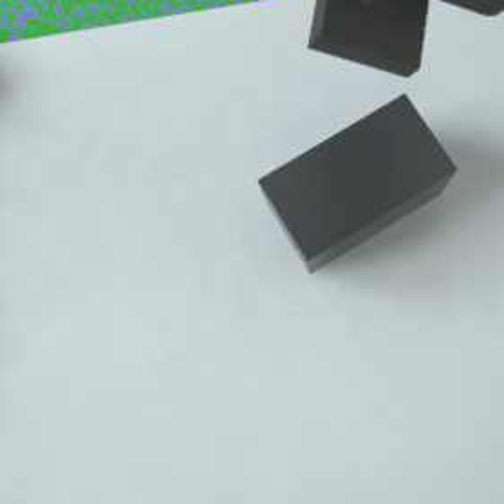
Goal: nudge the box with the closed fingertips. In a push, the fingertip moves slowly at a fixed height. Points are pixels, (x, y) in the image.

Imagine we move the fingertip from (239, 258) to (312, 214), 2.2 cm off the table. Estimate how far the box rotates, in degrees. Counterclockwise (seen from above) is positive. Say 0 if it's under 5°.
0
